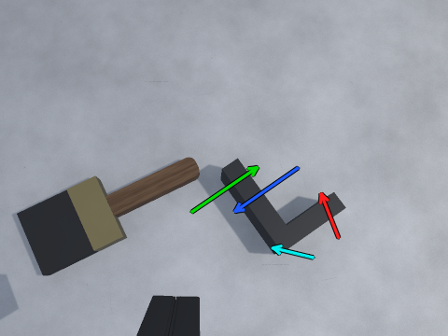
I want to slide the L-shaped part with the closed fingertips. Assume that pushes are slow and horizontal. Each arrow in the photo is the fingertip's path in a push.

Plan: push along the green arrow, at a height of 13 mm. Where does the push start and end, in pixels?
From [192, 211] to [256, 167]

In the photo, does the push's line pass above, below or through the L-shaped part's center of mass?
Above it

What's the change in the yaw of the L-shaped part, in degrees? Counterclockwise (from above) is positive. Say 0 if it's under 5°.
-35
